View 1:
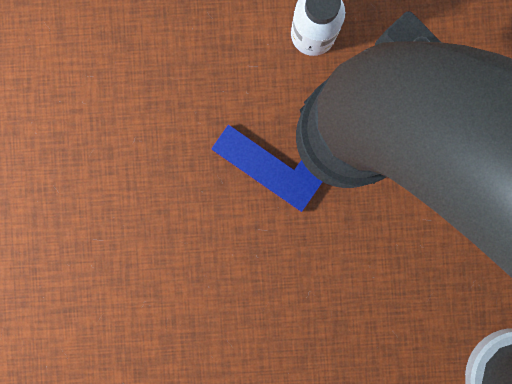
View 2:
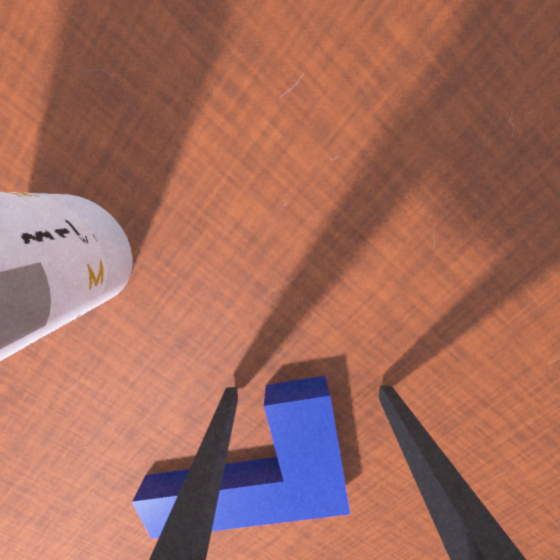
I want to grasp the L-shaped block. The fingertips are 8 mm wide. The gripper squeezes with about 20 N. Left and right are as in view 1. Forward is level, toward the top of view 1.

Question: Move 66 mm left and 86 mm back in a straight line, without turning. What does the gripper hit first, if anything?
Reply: The L-shaped block
